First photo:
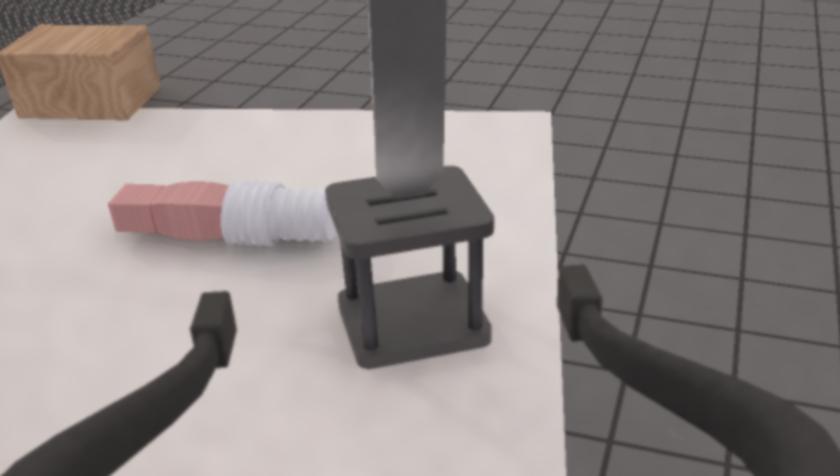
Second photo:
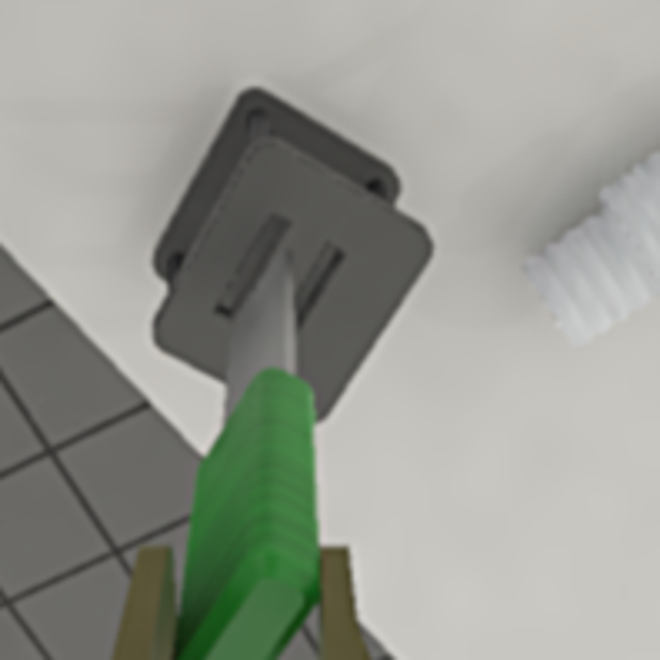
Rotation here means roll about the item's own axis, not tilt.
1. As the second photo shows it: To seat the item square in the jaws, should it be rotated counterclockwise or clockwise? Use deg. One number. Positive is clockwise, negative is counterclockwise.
-31
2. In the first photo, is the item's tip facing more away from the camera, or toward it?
Away
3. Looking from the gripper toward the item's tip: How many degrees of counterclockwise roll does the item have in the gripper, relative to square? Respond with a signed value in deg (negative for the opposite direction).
-31
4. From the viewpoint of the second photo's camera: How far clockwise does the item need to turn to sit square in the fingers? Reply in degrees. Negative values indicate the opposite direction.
-31
